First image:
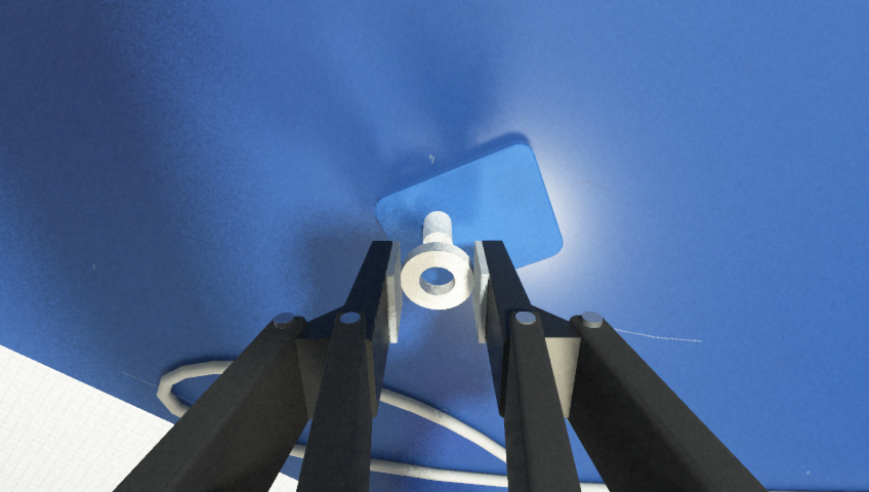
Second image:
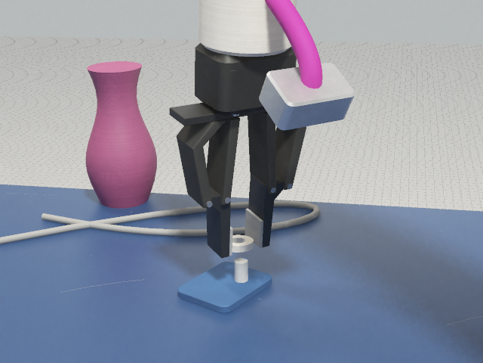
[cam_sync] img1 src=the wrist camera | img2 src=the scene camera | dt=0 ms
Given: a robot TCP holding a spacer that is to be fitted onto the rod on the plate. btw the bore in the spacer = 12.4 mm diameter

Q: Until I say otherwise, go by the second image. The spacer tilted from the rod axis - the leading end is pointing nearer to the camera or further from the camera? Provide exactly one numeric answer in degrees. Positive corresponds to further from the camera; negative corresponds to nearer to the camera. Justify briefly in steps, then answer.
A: If it were straight, the spacer would be seen about 65° from end-on
It's seen about 69° from end-on
Its tail end leans 69 - 65 = 4° further from the camera, so its leading end points nearer to the camera
=> -4

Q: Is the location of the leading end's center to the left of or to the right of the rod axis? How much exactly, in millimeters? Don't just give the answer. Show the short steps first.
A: Leading end at (237, 247), rod at (240, 260)
Gap along the axis ≈ 9.9 mm
Pushed straight on, it lands at (238, 258)
Its miss has a component of 2.9 px to the left
Scale that way ≈ 1.26 px/mm
Offset = 2.9 / 1.26 = 2.3 mm
=> 2.3 mm left

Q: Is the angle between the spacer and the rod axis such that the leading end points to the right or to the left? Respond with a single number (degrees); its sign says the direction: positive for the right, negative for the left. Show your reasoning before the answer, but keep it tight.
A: Leading end at (237, 247)
10 mm back along its center line: (237, 235)
If it were straight, that would be at (237, 235)
The difference has a component of 0.2 px to the right
At about 1.27 px/mm, that's 0.2 / 1.27 = 0.2 mm
Its tail end leans asin(0.2 / 10) = 1° that way, so its leading end points to the left
=> -1

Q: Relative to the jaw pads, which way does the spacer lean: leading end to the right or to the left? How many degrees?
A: Hard to tell from this view: somewhere between 15 degrees left and 22 degrees right. A closer look or another angle would help.

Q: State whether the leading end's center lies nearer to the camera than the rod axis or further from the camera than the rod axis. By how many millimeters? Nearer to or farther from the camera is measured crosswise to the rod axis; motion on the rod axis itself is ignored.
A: 4.1 mm further
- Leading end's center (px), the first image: (437, 271)
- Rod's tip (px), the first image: (437, 245)
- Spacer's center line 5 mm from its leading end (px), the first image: (437, 280)
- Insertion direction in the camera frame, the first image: [0.00, -0.51, 0.86]
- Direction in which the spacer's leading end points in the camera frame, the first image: [0.05, -0.55, 0.83]
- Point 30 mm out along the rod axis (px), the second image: (240, 225)
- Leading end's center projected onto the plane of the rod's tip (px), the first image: (437, 256)
